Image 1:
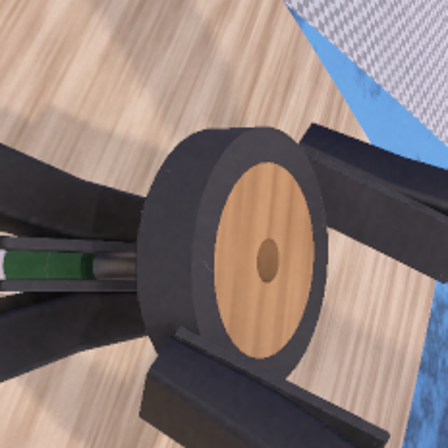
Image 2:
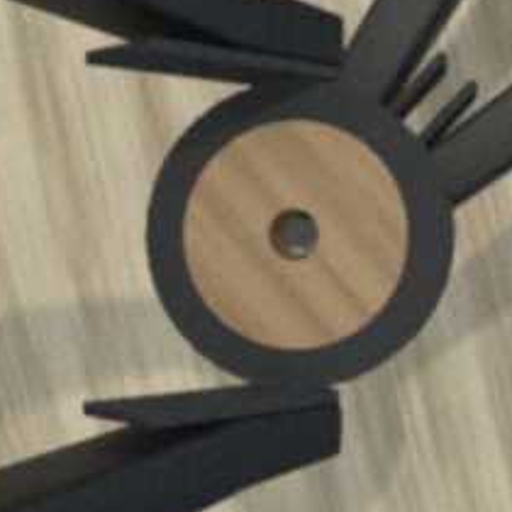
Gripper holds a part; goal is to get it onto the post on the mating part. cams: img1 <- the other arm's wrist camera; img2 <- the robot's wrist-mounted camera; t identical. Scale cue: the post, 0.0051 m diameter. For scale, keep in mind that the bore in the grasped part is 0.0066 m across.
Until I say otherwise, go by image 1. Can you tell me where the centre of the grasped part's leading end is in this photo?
(212, 257)

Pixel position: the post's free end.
(206, 268)

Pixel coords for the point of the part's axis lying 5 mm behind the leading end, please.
(240, 259)

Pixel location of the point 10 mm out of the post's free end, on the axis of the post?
(260, 269)

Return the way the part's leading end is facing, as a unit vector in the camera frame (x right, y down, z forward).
[-0.79, -0.06, 0.61]

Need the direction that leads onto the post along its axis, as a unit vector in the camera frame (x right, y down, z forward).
[-0.77, -0.03, 0.64]

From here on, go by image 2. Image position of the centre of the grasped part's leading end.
(308, 235)

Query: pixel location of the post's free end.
(293, 236)

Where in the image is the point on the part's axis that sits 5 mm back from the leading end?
(301, 234)

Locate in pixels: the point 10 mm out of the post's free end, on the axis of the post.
(281, 235)

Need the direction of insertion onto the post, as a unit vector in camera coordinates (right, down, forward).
[0.13, 0.01, 0.99]

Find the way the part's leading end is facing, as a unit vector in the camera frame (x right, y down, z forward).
[0.19, 0.00, 0.98]

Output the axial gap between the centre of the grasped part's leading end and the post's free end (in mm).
2.3

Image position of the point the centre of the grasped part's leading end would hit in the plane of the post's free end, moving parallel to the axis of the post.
(311, 235)

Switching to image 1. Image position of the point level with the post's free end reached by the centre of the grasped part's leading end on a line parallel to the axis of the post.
(200, 257)

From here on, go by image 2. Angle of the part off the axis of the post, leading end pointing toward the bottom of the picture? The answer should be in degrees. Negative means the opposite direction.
0

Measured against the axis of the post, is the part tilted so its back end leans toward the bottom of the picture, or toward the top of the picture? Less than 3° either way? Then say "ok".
ok

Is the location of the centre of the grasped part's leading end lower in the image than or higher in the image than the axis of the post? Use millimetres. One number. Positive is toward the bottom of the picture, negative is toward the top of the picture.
-0.1

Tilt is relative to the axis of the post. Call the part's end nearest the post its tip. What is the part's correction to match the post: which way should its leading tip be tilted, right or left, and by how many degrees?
Left, 3 degrees
